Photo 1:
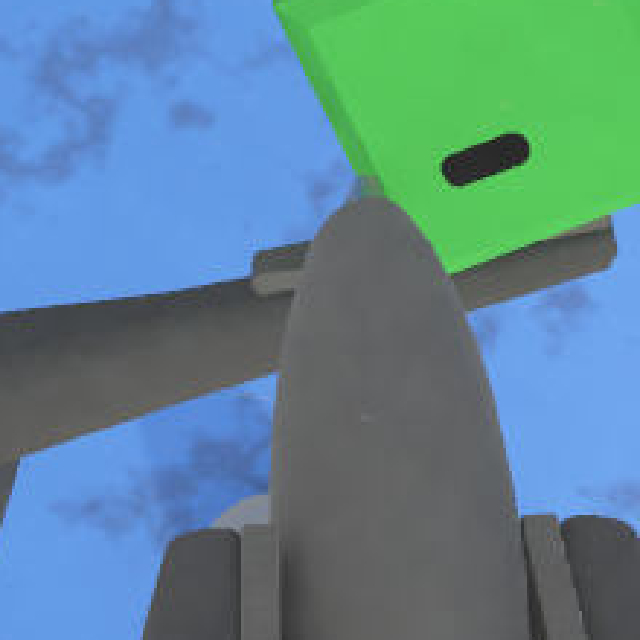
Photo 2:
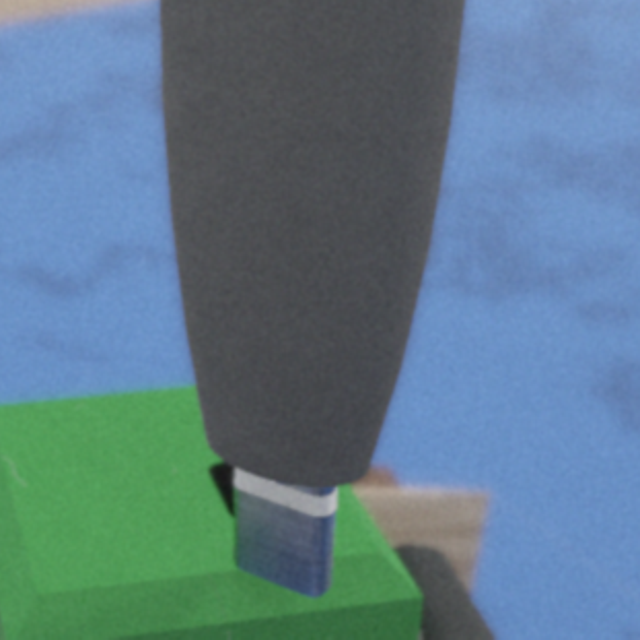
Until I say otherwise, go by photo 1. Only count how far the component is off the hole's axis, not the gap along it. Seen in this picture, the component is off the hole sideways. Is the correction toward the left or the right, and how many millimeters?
Toward the right, 9.5 mm

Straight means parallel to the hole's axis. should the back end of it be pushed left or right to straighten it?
left

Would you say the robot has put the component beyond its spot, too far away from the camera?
Yes

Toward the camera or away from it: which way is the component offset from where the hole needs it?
Away

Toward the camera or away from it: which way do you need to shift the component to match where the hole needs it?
Toward

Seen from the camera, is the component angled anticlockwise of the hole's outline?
Yes
